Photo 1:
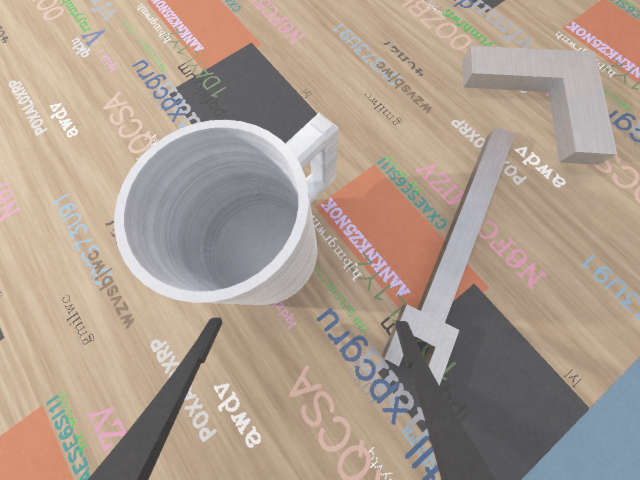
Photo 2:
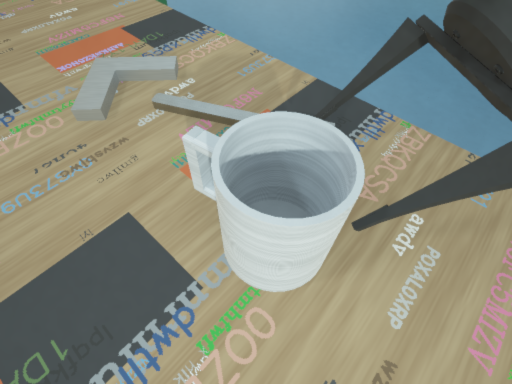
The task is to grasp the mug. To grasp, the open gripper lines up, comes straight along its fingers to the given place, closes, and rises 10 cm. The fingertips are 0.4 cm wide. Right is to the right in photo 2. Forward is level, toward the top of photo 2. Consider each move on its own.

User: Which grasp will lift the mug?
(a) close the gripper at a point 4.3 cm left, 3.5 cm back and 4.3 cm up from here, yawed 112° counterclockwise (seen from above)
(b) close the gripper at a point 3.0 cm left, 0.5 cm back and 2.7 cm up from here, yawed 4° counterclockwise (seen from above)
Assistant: (a)

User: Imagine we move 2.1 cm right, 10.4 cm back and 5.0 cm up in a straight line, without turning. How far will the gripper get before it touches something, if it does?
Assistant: All the way

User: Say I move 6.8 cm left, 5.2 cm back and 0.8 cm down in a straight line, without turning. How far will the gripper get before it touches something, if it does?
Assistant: About 1.5 cm

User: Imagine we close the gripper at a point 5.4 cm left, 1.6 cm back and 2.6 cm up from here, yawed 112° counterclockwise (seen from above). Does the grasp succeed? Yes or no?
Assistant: Yes

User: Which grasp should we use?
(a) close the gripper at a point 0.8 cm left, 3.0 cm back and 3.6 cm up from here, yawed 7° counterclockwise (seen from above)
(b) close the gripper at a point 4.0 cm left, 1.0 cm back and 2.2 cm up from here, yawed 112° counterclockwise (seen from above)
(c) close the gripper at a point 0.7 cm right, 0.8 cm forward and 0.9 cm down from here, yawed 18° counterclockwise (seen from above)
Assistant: (b)

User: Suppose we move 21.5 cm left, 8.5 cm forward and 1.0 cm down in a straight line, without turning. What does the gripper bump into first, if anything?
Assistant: The mug

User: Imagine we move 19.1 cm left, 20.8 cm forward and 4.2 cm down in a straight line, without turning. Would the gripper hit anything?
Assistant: Yes.
